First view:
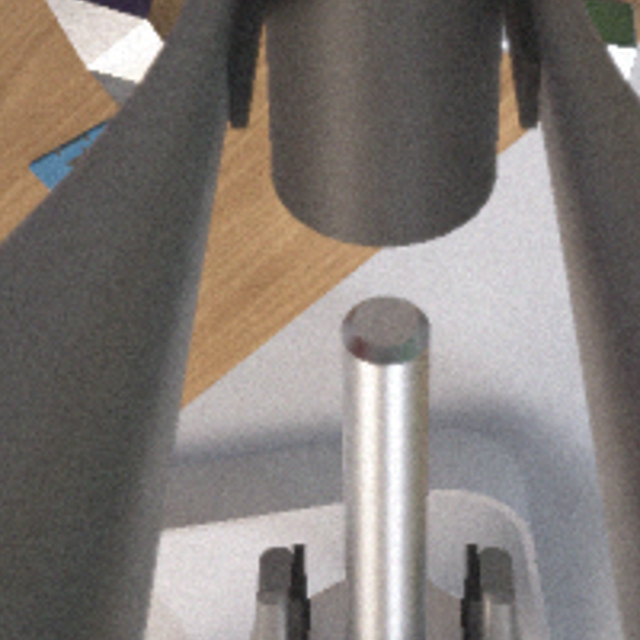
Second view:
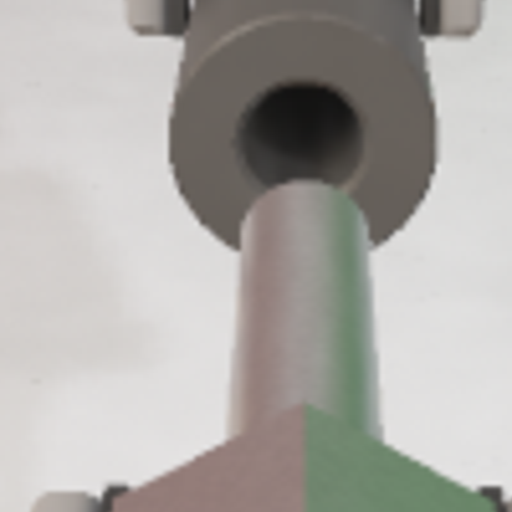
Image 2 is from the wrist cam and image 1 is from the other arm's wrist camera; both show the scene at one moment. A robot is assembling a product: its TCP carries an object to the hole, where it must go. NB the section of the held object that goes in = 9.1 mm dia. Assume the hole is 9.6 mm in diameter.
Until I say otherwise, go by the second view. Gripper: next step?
It's lined up and straight, so guide it straight in.
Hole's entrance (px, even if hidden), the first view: x=384, y=168
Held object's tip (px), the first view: x=385, y=320
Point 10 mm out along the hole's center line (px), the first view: x=384, y=250
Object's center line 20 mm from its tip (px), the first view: x=385, y=462
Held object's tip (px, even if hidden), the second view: x=305, y=235
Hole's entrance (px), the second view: x=303, y=144
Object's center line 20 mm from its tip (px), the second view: x=304, y=352
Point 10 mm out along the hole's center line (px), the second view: x=302, y=188
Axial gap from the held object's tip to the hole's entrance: 19.3 mm
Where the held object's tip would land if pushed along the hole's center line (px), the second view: x=305, y=145
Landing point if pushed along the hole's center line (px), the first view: x=386, y=167
